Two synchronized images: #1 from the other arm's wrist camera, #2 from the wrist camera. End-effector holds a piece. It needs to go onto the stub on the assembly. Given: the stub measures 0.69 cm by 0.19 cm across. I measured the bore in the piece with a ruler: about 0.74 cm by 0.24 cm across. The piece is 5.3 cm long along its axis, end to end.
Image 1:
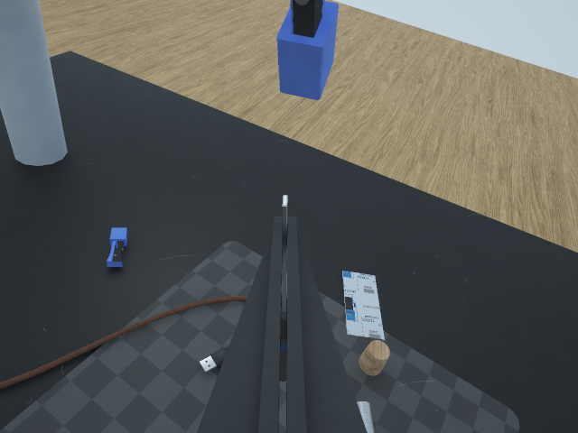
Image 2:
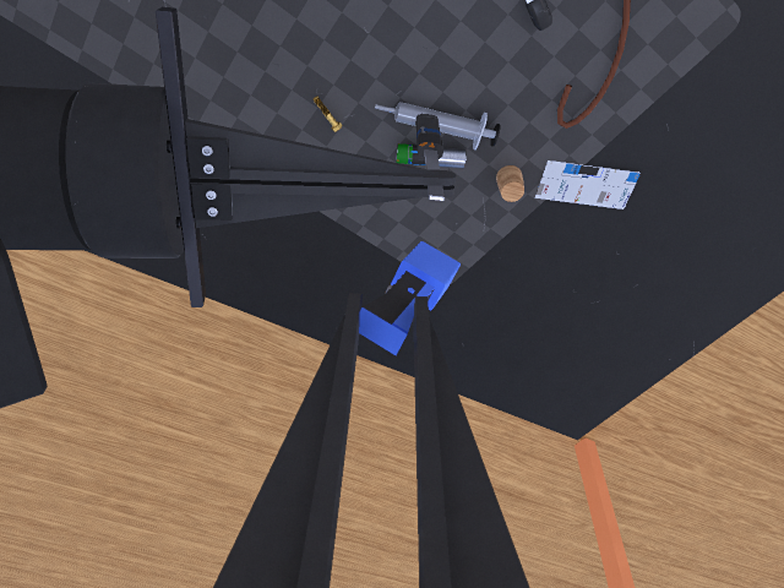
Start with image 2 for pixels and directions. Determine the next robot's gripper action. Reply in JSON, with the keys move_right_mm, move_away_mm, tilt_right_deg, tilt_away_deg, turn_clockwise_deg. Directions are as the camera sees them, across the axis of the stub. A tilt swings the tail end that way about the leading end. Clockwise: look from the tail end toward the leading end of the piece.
{"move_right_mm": 3.7, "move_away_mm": -5.8, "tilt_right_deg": 21, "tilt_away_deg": 7, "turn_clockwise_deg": -16}
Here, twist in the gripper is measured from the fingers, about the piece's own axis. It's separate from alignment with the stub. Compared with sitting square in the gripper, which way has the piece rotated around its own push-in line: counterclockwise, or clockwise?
It has rotated clockwise, by 20.2 degrees.
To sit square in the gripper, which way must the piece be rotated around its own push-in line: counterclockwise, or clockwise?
It must be rotated counterclockwise, by 20.2 degrees.
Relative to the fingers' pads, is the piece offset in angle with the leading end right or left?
Right
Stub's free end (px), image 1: (285, 199)
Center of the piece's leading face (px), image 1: (307, 76)
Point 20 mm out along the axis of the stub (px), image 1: (285, 156)
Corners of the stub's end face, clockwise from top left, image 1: (283, 194), (287, 194), (286, 205), (283, 205)
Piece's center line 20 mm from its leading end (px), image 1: (308, 18)
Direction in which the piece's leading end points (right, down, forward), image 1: [0.02, 0.45, 0.89]
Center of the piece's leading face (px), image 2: (434, 264)
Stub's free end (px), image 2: (436, 198)
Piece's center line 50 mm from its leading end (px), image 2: (382, 327)
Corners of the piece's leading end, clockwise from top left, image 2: (421, 240), (461, 263), (447, 288), (408, 265)
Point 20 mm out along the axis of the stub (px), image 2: (438, 216)
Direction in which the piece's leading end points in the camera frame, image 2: [0.38, -0.43, 0.82]
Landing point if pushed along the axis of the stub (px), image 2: (429, 211)
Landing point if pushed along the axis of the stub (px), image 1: (301, 203)
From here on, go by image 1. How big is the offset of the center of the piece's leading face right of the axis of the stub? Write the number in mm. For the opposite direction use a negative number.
+6.5
